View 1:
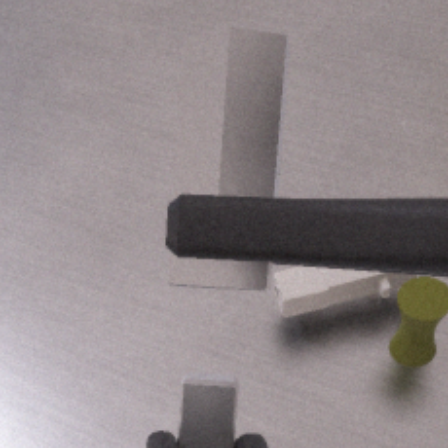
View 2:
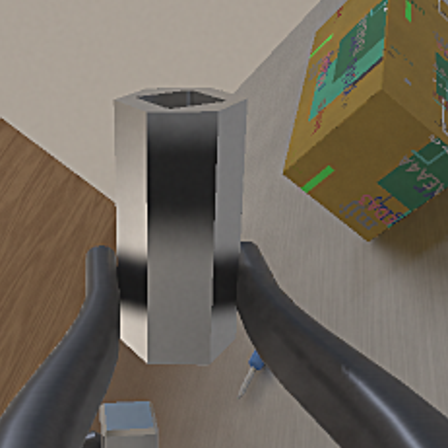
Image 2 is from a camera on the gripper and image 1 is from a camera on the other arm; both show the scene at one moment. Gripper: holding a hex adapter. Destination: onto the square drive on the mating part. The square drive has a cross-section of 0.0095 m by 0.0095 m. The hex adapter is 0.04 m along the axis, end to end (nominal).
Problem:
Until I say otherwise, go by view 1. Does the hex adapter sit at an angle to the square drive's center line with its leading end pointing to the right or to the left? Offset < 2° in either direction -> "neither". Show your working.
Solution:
Leading end at (220, 287)
30 mm back along its center line: (232, 106)
If it were straight, that would be at (232, 106)
The difference has a component of 0.0 px to the right
At about 5.98 px/mm, that's 0.0 / 5.98 = 0.0 mm
Its rear end leans asin(0.0 / 30) = 0° that way
So: neither
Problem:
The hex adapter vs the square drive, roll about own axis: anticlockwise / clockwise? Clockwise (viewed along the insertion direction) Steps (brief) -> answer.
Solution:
Across its leading end, its midline runs from (171, 285) to (267, 289)
Matched to the square drive, that would run from (169, 284) to (272, 290)
So it's rolled about 24° anticlockwise
So: anticlockwise
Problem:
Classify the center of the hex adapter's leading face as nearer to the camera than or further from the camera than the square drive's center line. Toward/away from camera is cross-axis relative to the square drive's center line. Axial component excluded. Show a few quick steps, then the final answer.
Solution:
View 1: leading end at (220, 287), square drive at (210, 376)
View 2: leading end at (176, 338), square drive at (128, 415)
Let g be the gap along the axis, d the offset away from view 1's camera, and s the offset to the right in view 1
s ≈ 0.6 mm
In view 1 it looks 15.7 mm out along the axis: 0.99 g + 0.14 d = 15.7
In view 2 it looks 8.2 mm across the axis (right is positive): 0.99 d + 0.1 s = 8.2
Solving: g = 14.7 mm, d = 8.2 mm
So: further
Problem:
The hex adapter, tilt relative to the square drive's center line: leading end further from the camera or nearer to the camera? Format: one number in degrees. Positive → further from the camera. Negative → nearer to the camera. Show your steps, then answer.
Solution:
Leading end at (220, 287)
30 mm back along its center line: (232, 106)
If it were straight, that would be at (232, 106)
The difference has a component of 0.0 px further from the camera
At about 1.25 px/mm, that's 0.0 / 1.25 = 0.0 mm
Its rear end leans asin(0.0 / 30) = 0° that way
So: 0
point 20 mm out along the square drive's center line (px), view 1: (219, 256)
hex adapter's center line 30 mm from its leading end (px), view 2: (179, 163)
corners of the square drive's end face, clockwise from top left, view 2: (103, 403), (148, 400), (154, 427), (106, 430)
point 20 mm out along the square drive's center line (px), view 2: (126, 311)
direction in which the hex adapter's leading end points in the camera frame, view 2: [0.02, 0.92, 0.39]
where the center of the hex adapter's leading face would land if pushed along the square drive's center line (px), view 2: (175, 413)
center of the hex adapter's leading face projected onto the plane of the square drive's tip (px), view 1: (214, 370)
